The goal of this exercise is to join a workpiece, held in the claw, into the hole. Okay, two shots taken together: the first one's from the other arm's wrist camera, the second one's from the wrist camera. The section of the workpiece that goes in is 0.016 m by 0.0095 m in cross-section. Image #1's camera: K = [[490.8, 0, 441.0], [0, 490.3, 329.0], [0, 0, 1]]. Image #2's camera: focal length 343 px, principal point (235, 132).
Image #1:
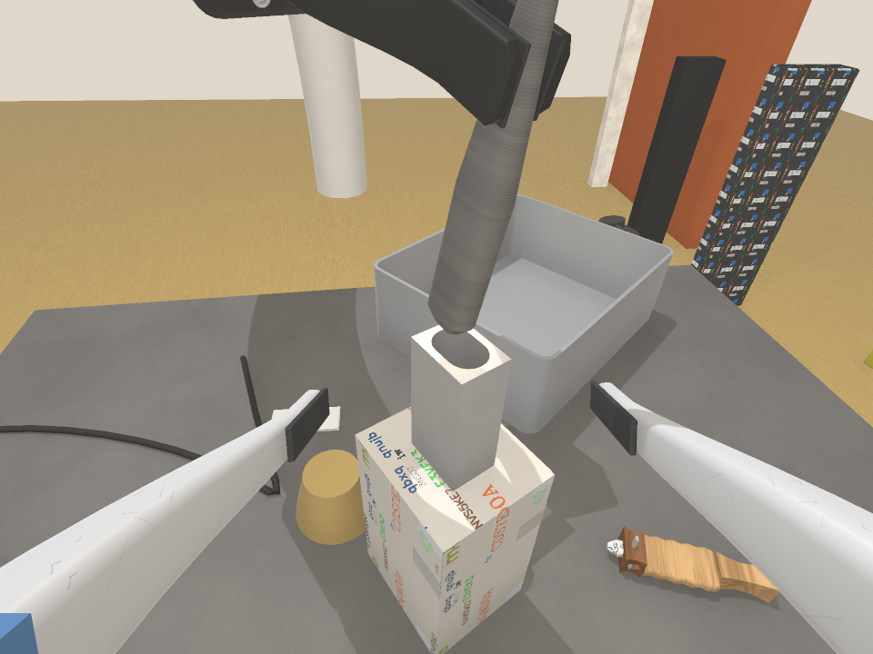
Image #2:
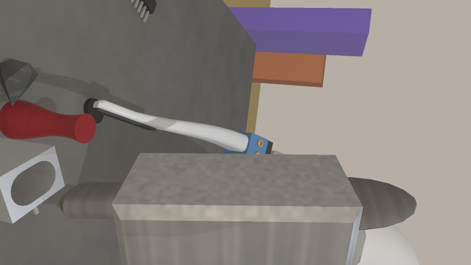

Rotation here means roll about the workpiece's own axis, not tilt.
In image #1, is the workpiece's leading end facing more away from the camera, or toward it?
away
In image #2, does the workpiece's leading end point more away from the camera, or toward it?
away
